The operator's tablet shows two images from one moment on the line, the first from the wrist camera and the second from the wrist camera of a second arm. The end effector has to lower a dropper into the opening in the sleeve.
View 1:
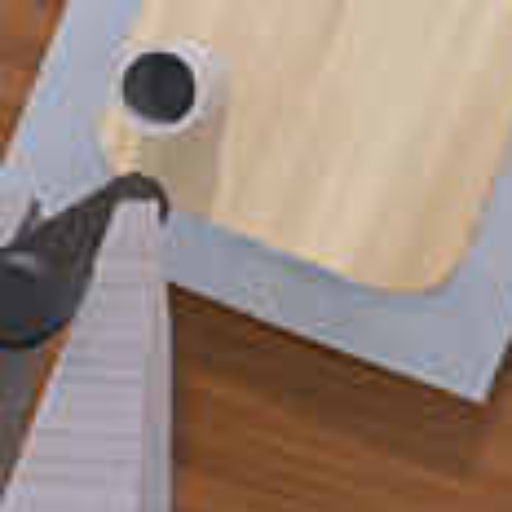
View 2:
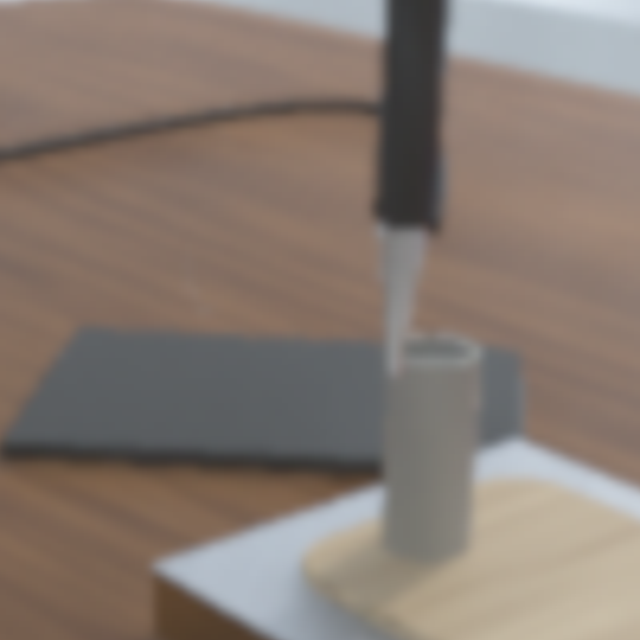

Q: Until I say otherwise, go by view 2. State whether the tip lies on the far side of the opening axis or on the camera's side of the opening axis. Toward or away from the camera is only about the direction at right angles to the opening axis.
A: camera's side

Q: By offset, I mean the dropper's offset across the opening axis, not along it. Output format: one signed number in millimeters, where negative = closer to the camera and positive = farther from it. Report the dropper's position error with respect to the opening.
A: -12.8

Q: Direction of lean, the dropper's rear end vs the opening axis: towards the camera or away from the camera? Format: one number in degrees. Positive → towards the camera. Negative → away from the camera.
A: 1

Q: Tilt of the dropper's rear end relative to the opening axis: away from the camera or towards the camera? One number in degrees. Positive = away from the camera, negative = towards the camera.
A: -1
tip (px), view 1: (158, 187)
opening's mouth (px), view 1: (158, 89)
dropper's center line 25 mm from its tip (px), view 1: (132, 208)
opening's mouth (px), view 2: (434, 350)
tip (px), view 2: (393, 371)
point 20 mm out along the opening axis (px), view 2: (440, 216)
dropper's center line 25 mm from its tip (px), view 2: (405, 197)
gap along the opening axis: 1.2 mm
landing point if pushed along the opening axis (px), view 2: (393, 379)
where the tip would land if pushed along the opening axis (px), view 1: (159, 186)
